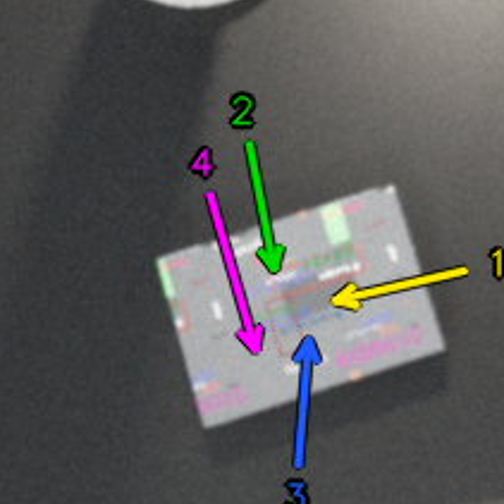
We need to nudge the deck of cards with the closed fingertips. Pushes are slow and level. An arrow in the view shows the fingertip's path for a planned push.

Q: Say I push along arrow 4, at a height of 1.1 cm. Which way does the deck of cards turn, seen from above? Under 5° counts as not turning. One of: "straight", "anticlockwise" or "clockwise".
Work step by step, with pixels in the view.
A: The push goes from (210, 195) to (255, 349).
In the view, it goes mostly down.
The center of mass is at (305, 304).
The push's line passes left of the center of mass.
Pushing down, left of the center of mass, turns it counterclockwise.
Answer: anticlockwise
